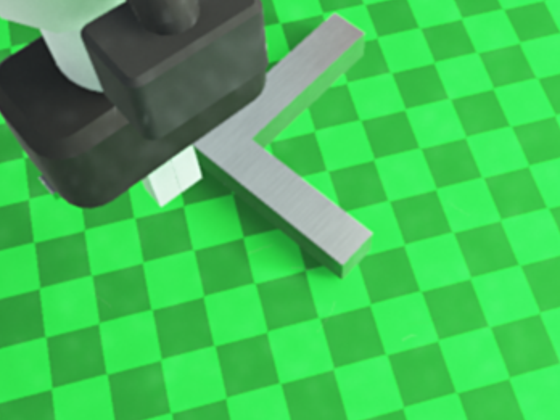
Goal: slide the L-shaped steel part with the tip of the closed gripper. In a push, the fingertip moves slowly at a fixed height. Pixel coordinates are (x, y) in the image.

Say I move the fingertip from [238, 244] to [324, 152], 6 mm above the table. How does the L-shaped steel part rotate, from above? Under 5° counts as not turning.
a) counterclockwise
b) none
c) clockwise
a
